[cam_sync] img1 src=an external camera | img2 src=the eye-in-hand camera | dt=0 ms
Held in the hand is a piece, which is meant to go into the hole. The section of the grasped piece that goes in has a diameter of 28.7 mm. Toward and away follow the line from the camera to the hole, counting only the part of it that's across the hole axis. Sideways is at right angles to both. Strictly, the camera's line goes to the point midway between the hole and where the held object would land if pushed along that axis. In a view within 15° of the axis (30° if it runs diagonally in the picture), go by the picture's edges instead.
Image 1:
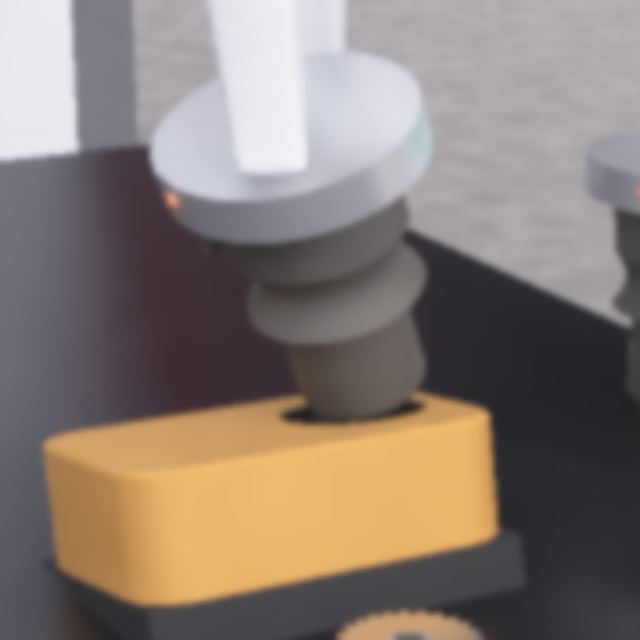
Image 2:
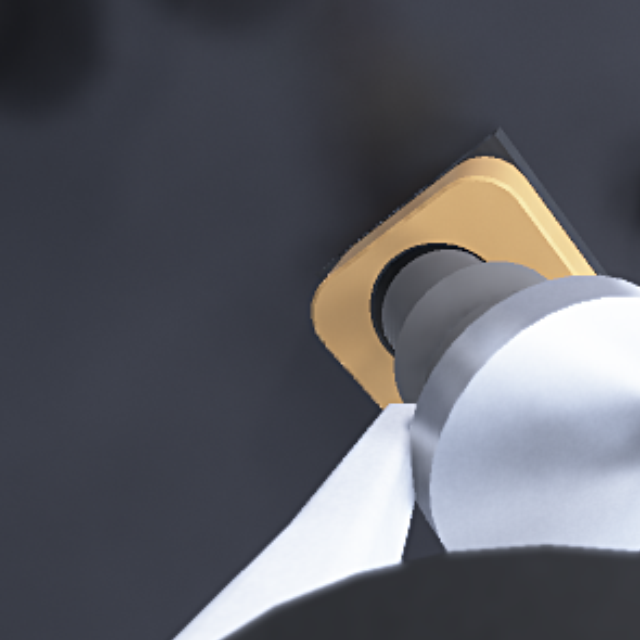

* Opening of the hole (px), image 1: (352, 410)
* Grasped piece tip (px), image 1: (364, 381)
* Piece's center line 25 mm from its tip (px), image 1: (337, 293)
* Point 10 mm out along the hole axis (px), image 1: (348, 367)
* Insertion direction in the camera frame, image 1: [0.05, 0.97, 0.25]
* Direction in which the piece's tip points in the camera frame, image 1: [0.13, 0.73, 0.67]
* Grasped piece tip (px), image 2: (439, 307)
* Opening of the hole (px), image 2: (440, 311)
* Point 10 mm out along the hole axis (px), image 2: (435, 325)
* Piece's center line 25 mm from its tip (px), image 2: (483, 350)
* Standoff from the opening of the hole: 6.7 mm
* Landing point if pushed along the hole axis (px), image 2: (442, 298)
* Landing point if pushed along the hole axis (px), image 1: (367, 410)
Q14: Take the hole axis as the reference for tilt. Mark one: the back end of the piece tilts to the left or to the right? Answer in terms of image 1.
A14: left
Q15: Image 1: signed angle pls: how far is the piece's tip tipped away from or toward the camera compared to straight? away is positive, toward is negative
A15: +26°
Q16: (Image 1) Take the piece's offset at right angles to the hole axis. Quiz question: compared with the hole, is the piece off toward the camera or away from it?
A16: Toward it
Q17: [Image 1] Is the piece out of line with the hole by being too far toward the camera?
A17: Yes
